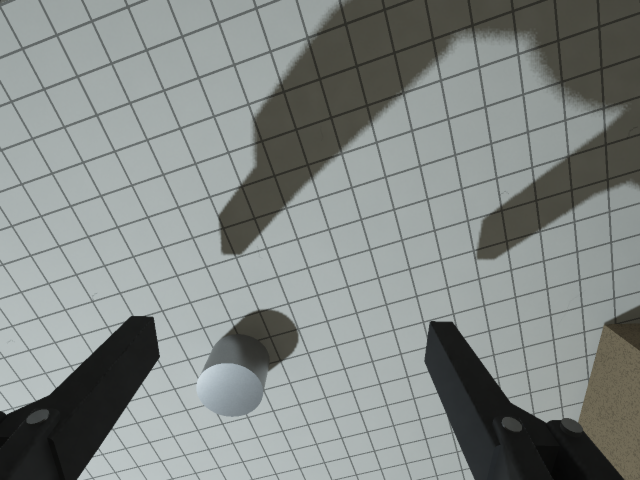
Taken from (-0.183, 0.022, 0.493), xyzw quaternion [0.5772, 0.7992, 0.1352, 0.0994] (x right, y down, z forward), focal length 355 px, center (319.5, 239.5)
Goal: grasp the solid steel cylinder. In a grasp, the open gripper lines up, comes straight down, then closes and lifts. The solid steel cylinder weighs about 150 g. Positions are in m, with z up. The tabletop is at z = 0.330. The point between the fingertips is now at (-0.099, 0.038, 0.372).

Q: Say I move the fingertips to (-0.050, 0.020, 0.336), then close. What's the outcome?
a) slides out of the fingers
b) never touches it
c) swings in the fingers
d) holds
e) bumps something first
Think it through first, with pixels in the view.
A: Open fingertips: (137, 364) and (341, 367)
Their height above the table: 0.006 m
Way in: clear.
The fingers overlap it by 0.017 m from their tips.
Width at the pads: 0.031 m
Once gripped, the pads press on it head-on.
Weight: about 150 g
Center of mass: (235, 374), 0.001 m horizontally from the middle of where it's gripped
The pads can hold that.
Answer: d

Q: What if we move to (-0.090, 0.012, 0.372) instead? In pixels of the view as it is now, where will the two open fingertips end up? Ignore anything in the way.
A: (88, 338) and (358, 342)

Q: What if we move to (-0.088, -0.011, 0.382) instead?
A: (9, 343) and (301, 348)
